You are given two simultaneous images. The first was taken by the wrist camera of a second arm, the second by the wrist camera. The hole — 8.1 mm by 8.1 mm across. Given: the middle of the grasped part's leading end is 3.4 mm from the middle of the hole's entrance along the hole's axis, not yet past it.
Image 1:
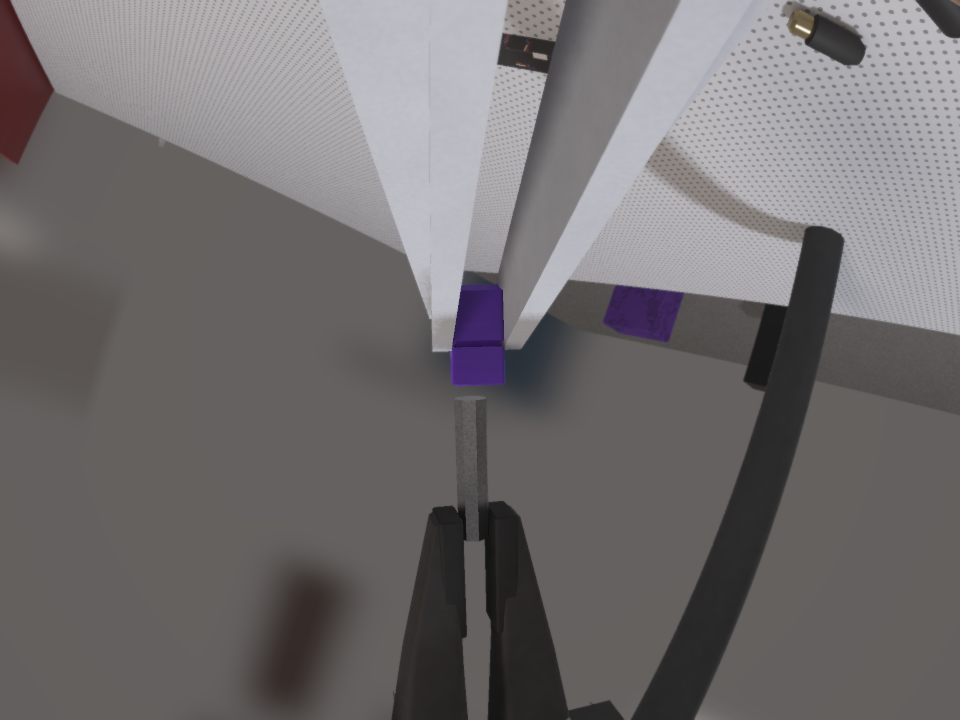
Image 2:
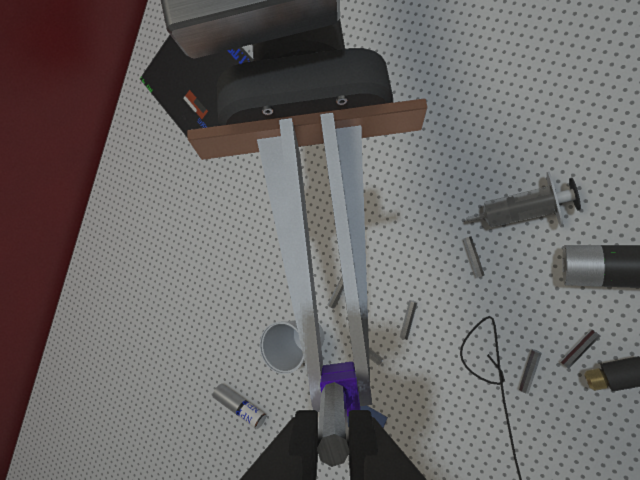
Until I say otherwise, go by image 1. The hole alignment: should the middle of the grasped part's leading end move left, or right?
Right

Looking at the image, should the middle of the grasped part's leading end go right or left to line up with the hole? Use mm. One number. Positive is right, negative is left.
1.8

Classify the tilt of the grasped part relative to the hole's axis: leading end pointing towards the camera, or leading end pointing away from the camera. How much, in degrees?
3° towards

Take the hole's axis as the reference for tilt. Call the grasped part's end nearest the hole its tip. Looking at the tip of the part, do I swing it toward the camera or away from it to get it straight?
Away

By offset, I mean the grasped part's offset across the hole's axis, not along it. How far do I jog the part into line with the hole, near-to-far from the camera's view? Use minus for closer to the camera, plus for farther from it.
+3.1 mm

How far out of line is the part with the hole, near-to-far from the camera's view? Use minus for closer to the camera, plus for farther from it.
-3.1 mm
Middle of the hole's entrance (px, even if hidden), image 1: (477, 383)
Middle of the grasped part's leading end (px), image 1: (470, 398)
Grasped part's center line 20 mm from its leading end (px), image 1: (472, 474)
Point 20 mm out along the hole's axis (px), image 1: (479, 459)
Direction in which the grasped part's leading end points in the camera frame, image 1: [-0.02, -1.00, -0.07]
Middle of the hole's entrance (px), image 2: (340, 399)
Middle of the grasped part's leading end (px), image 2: (333, 394)
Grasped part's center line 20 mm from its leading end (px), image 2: (333, 420)
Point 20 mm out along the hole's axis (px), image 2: (340, 421)
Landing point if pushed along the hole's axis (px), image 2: (333, 391)
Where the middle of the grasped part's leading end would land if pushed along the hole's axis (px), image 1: (470, 384)
